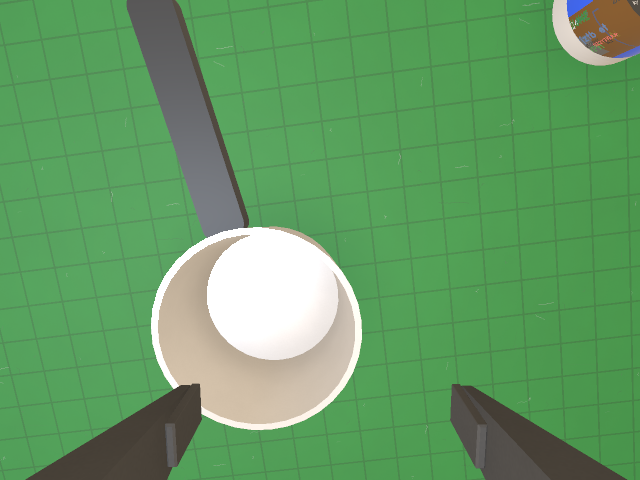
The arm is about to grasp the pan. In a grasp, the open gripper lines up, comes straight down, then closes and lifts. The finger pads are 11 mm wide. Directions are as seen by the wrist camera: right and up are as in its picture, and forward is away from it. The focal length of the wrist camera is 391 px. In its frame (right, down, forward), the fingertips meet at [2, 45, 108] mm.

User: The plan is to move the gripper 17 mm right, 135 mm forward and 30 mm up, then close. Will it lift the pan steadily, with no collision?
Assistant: No.

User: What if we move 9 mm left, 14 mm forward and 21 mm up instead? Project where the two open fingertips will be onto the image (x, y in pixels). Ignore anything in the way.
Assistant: [186, 317] and [406, 316]

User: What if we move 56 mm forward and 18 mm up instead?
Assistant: [241, 302] and [405, 302]
